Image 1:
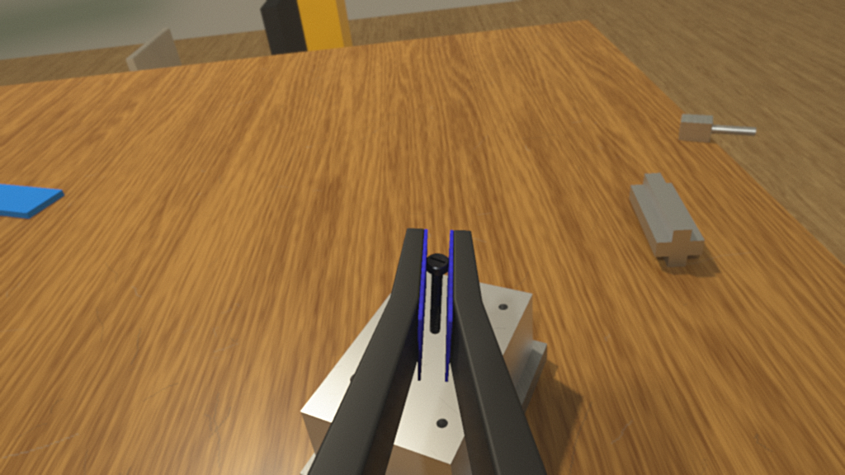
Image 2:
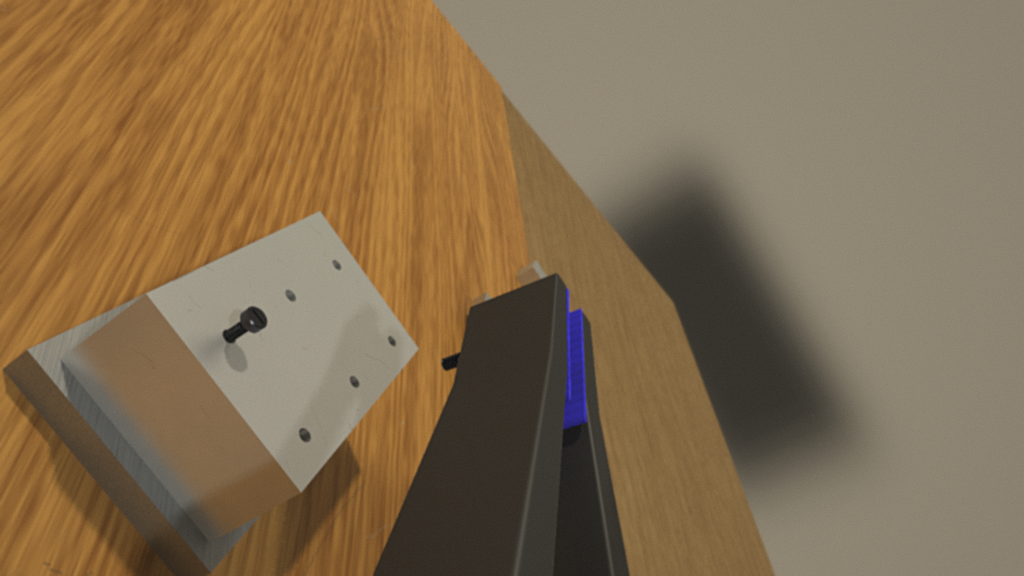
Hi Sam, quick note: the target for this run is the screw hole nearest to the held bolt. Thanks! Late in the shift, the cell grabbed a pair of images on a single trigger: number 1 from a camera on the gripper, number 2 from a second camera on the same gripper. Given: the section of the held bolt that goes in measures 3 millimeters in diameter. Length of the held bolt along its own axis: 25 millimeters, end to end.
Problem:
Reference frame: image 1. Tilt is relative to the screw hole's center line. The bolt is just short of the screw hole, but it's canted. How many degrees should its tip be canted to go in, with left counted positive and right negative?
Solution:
-6°

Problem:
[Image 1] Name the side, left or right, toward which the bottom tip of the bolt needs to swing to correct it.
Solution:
right

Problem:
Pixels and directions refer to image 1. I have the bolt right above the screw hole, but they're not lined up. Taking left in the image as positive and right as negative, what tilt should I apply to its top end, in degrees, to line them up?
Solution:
6°

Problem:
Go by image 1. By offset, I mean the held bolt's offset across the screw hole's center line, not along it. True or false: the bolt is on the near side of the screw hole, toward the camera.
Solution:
True

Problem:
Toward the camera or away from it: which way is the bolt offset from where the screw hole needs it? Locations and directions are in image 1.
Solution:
Toward

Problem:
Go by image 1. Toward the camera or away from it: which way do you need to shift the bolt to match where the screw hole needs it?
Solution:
Away

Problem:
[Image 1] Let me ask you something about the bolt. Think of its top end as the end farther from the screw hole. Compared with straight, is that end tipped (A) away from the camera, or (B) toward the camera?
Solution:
B

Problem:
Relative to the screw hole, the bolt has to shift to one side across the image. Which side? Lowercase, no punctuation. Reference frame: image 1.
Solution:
left
